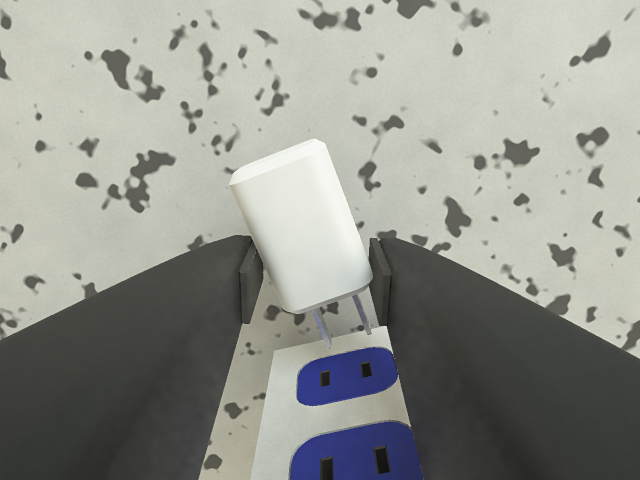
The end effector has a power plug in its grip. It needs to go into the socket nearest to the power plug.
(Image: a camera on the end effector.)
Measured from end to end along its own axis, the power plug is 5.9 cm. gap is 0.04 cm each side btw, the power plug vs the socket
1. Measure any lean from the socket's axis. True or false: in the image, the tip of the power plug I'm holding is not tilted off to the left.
True
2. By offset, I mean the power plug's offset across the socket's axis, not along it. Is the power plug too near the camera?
No
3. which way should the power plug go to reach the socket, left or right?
left
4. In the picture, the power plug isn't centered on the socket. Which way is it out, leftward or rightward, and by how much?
Rightward, 4.0 mm
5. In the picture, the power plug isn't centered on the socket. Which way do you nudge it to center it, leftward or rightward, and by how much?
Leftward, 4.0 mm
